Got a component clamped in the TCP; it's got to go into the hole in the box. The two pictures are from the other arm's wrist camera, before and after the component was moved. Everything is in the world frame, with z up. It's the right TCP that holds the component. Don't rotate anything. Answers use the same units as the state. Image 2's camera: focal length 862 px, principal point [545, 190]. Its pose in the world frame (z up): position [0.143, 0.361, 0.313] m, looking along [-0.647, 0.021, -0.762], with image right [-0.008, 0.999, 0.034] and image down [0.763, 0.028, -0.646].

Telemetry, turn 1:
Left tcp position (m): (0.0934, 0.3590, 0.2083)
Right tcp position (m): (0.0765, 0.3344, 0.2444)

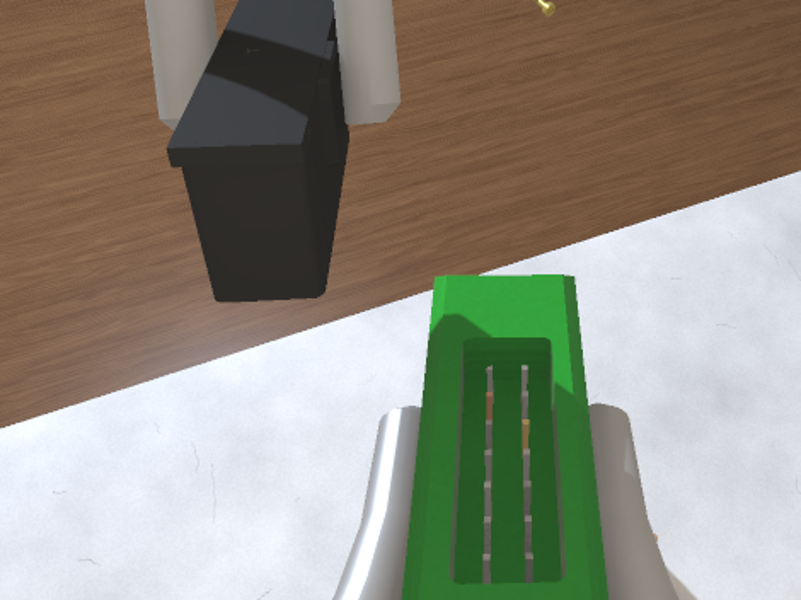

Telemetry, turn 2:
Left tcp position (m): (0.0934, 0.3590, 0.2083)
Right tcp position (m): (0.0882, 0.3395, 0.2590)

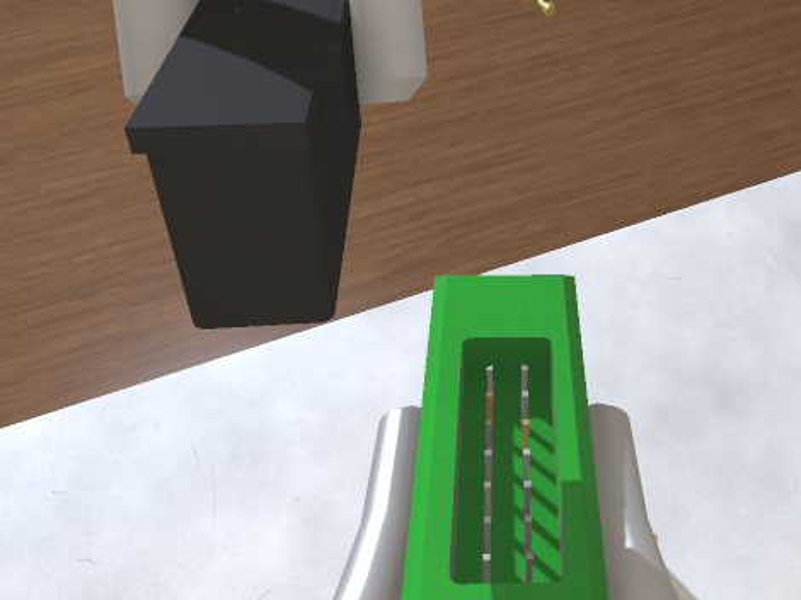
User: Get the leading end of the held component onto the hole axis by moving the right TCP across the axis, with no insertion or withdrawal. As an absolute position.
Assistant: (0.0915, 0.3598, 0.2601)
